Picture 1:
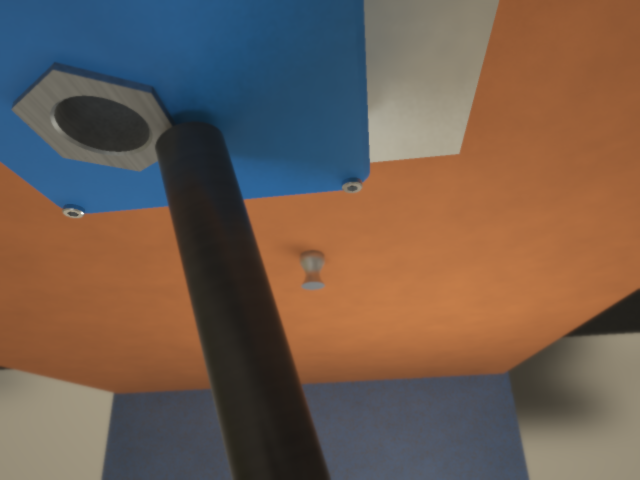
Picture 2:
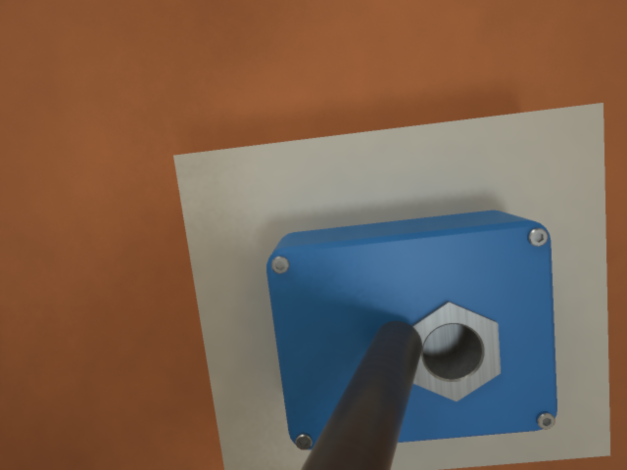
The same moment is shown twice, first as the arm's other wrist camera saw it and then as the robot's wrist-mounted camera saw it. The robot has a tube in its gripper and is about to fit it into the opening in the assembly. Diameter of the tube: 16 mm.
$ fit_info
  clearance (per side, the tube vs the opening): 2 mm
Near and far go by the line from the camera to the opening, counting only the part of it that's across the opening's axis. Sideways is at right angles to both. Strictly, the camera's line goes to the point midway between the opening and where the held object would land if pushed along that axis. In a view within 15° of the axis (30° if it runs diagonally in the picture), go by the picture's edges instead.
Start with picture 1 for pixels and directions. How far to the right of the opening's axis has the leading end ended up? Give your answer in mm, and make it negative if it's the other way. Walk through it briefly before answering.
Leading end at (190, 145), opening at (103, 128)
Gap along the axis ≈ 2.5 mm
Pushed straight in, it lands at (191, 137)
Its miss has a component of 88.8 px to the right
Scale that way ≈ 4.64 px/mm
Offset = 88.8 / 4.64 = 19.1 mm
Final answer: 19.1

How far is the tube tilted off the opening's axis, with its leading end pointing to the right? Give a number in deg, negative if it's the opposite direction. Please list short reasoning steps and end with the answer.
Leading end at (190, 145)
50 mm back along its center line: (246, 347)
If it were straight, that would be at (169, 362)
The difference has a component of 69.8 px to the right
At about 5.3 px/mm, that's 69.8 / 5.3 = 13.2 mm
Its tail end leans asin(13.2 / 50) = 15° that way, so its leading end points to the left
Final answer: -15

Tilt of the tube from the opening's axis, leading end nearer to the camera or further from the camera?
Further
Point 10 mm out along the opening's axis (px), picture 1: (95, 165)
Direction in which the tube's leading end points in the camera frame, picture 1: [-0.32, -0.86, 0.40]
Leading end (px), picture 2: (398, 343)
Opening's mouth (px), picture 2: (452, 352)
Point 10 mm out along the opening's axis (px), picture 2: (461, 365)
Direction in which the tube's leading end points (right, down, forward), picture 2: [0.32, -0.16, 0.93]
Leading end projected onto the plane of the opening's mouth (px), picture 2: (397, 340)

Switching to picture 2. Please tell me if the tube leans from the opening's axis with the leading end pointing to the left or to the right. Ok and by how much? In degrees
Right, 15°

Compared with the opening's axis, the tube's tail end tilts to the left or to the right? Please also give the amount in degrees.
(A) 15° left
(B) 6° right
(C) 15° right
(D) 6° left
A
